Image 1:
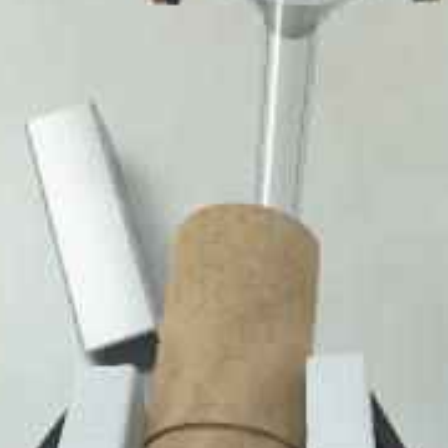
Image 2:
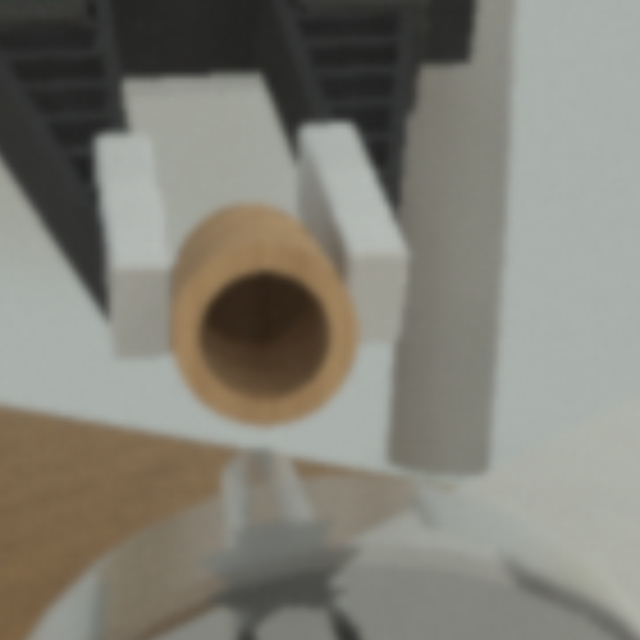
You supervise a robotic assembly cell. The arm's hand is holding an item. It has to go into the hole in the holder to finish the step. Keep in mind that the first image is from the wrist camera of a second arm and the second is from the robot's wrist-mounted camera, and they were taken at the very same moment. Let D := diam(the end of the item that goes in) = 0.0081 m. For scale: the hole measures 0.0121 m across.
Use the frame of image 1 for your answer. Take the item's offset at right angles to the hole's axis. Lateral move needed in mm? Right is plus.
-3 mm
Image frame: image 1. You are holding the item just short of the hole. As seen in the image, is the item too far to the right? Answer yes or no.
Yes
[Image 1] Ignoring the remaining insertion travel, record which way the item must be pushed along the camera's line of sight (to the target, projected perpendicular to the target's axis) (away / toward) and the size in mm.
Toward, 10 mm
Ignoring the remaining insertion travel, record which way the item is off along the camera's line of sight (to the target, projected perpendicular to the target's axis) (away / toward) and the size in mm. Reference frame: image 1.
Away, 10 mm
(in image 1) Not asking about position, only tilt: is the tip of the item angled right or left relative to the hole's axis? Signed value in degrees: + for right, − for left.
+1
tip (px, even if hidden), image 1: (274, 227)
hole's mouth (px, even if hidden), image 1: (247, 249)
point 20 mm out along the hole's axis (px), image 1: (261, 118)
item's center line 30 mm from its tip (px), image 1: (288, 55)
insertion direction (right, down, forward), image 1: [-0.05, 0.89, -0.44]
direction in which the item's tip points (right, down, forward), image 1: [-0.04, 0.90, -0.44]
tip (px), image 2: (258, 484)
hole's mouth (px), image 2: (265, 335)
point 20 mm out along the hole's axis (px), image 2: (279, 385)
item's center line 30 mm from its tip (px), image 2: (288, 614)
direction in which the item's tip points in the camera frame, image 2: [-0.01, -0.15, 0.99]
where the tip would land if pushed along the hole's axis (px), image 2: (252, 449)
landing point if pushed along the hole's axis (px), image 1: (267, 300)
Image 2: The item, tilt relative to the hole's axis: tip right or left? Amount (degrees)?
left, 1°
